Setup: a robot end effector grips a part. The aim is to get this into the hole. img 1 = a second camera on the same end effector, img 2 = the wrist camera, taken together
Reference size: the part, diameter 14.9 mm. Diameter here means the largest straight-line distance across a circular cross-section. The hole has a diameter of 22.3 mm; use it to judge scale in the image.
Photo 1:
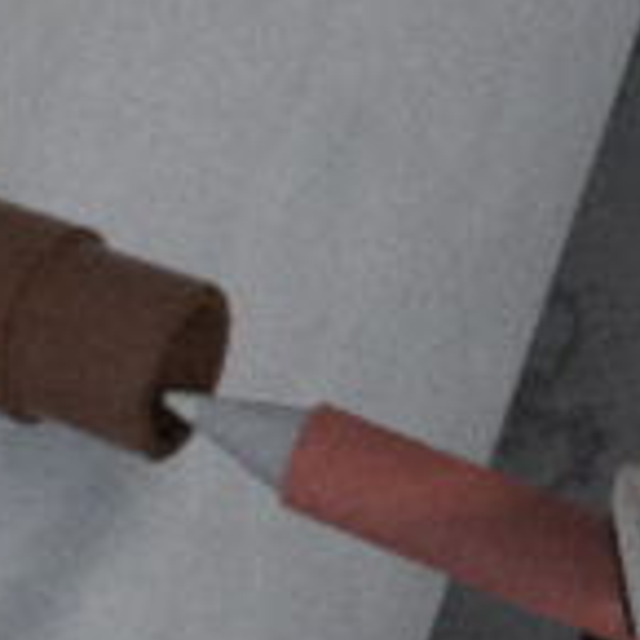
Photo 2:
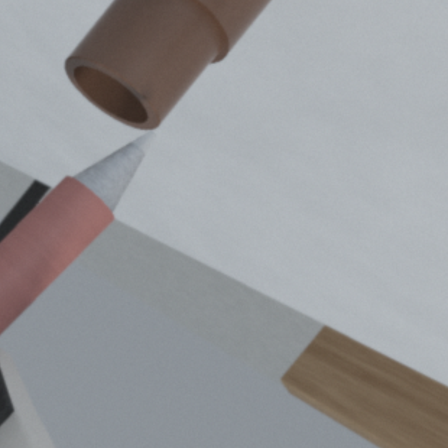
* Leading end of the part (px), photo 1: (167,397)
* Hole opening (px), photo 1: (187,374)
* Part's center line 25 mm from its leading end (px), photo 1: (334,467)
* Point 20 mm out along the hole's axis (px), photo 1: (305,417)
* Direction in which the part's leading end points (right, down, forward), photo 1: [-0.93, -0.37, 0.07]
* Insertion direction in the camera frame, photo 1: [-0.93, -0.32, 0.15]
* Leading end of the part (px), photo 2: (153,132)
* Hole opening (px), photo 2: (109,95)
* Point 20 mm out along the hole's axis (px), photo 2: (59,157)
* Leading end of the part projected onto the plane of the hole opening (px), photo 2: (171,109)
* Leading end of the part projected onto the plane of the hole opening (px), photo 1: (125,381)
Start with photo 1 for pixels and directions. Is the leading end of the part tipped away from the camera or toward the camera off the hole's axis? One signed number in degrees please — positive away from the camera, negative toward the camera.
-5
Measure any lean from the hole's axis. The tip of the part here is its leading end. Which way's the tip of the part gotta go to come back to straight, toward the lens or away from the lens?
Away
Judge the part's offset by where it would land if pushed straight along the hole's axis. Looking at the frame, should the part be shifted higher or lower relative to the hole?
Higher
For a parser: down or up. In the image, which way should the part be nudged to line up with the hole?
up
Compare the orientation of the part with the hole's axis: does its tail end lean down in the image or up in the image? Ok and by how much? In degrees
2° down
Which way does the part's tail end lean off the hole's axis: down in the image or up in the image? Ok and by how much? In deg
2° down
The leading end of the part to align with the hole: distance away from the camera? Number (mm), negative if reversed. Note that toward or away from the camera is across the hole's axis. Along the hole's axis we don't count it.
20.5
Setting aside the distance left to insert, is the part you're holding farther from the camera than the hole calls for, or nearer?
Nearer
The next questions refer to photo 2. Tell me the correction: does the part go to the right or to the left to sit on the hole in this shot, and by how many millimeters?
To the left, 13.6 millimeters
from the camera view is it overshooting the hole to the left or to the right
to the right
